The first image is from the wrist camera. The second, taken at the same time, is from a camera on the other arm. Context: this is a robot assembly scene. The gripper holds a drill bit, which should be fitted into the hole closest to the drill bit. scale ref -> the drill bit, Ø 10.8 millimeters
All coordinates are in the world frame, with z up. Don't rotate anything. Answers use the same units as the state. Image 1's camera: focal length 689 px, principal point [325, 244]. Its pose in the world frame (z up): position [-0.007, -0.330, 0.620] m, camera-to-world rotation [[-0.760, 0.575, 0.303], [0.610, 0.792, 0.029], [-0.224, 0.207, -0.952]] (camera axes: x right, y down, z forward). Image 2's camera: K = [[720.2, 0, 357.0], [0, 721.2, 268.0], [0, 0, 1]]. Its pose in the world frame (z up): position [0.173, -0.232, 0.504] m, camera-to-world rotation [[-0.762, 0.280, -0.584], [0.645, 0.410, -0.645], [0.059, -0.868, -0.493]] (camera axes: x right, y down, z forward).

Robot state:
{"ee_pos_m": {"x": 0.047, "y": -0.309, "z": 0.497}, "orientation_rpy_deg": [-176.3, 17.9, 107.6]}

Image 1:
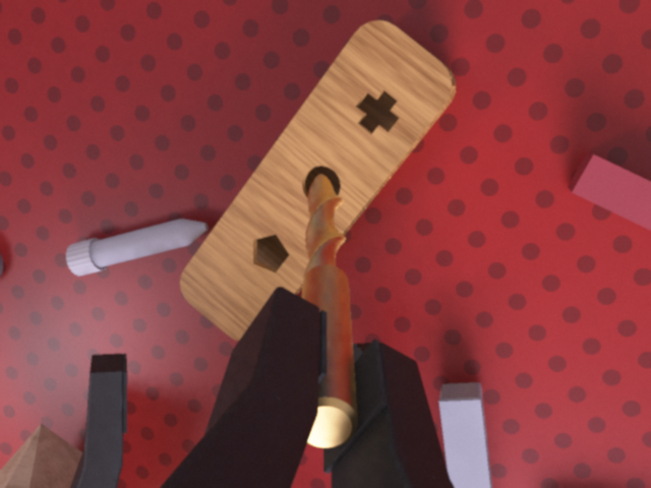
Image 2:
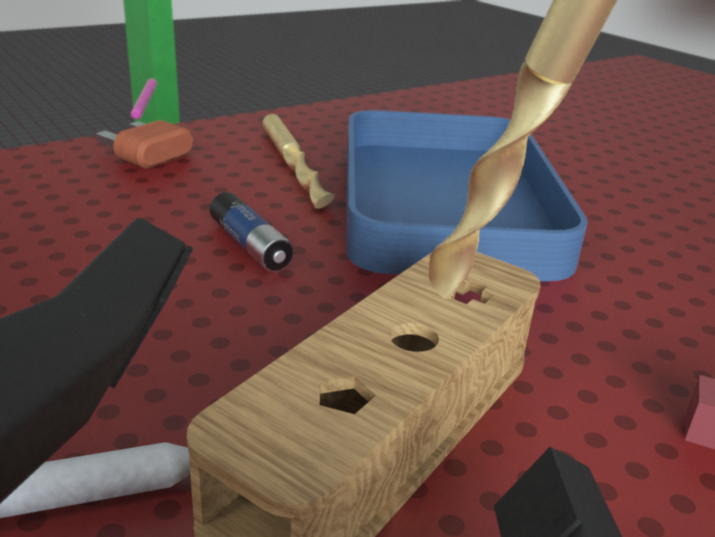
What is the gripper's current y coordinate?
-0.309
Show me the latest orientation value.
[-176.3, 17.9, 107.6]
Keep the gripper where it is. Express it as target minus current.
{"x": 0.000, "y": 0.000, "z": 0.000}
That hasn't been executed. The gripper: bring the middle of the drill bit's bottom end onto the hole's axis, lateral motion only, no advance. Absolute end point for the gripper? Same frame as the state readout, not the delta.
{"x": 0.052, "y": -0.311, "z": 0.497}
